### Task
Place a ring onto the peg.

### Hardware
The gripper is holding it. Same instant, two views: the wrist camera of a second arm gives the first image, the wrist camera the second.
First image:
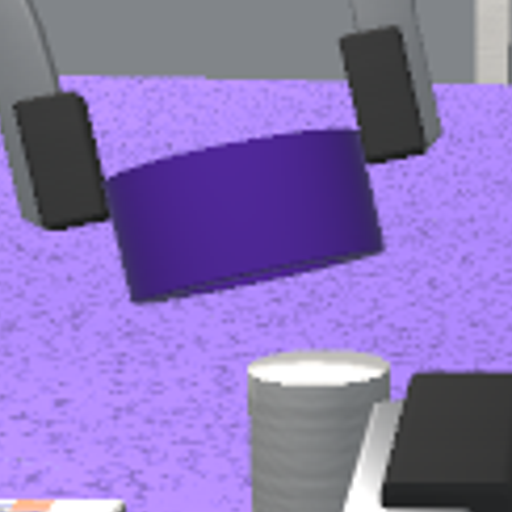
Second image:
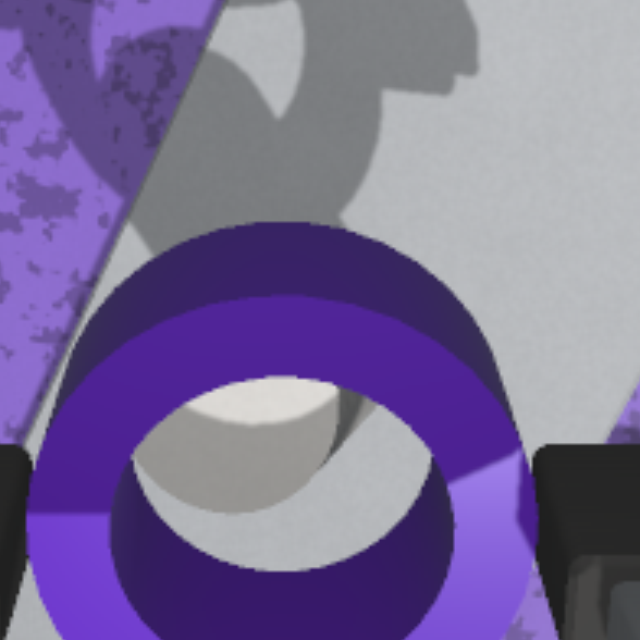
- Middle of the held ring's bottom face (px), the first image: [261, 277]
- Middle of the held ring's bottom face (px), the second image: [282, 437]

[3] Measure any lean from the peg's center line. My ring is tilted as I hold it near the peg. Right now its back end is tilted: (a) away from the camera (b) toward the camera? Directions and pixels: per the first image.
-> a

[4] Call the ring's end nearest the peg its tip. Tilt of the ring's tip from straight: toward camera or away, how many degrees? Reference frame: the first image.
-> Toward, 14°

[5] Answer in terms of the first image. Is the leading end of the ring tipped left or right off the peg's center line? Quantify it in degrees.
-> Right, 11 deg

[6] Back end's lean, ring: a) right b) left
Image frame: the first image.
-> b
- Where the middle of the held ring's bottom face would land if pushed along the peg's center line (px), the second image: [312, 409]
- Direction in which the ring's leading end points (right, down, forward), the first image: [0.22, 0.97, 0.06]
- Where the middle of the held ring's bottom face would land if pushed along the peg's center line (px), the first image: [263, 367]
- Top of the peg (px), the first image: [318, 366]

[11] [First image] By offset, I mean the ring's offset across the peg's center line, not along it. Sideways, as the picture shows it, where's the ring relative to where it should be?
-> Too far left

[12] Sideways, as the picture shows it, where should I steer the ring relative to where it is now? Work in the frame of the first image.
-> Further right
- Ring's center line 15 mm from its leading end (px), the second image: [282, 532]
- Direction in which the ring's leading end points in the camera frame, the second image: [0.00, -0.42, 0.91]
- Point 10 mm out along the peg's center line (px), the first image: [317, 292]
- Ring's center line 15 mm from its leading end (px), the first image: [234, 163]
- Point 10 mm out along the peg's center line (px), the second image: [194, 425]
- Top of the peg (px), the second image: [226, 402]

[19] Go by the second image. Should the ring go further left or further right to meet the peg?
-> left

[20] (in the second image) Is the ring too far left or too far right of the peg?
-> right
